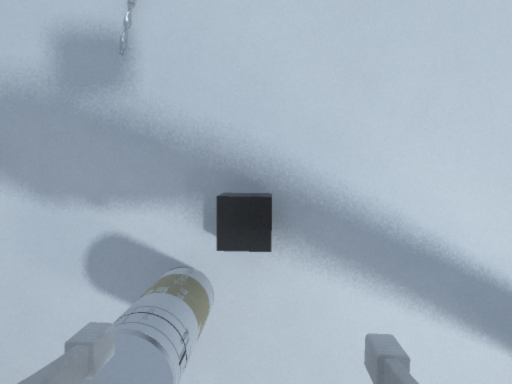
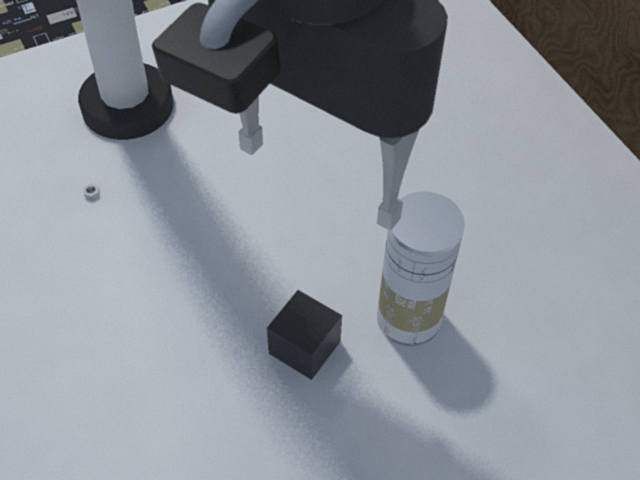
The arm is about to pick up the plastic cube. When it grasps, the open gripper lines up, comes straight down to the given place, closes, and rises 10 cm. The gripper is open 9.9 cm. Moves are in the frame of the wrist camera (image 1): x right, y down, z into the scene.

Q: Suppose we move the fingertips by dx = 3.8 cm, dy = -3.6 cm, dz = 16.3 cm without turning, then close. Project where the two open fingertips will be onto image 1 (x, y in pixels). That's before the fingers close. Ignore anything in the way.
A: [233, 219] and [352, 223]

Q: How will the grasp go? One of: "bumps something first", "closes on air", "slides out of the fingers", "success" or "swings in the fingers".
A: bumps something first
